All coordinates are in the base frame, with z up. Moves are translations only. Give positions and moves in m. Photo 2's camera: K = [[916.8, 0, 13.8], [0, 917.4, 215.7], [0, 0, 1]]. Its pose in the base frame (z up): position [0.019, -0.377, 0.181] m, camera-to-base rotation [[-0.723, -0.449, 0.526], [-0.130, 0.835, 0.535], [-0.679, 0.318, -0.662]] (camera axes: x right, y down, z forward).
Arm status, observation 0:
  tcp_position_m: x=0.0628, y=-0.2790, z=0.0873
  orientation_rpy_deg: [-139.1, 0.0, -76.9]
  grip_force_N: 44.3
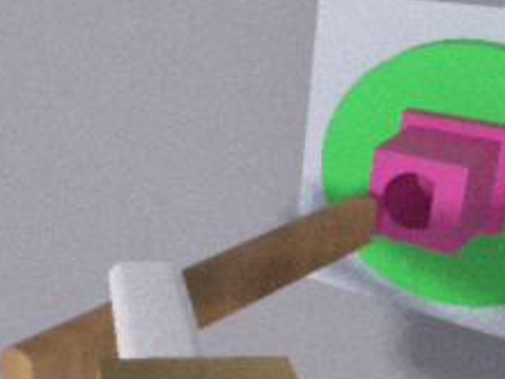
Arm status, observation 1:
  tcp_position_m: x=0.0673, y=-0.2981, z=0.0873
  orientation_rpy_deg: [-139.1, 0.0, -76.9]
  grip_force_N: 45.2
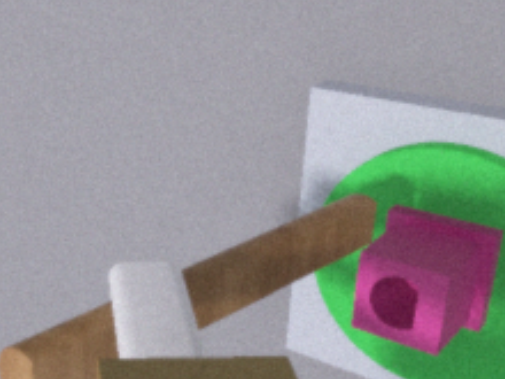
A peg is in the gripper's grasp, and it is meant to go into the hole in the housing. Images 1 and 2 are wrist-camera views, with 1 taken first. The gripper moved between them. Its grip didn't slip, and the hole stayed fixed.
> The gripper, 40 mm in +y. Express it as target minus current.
x=0.0000, y=0.0400, z=0.0000
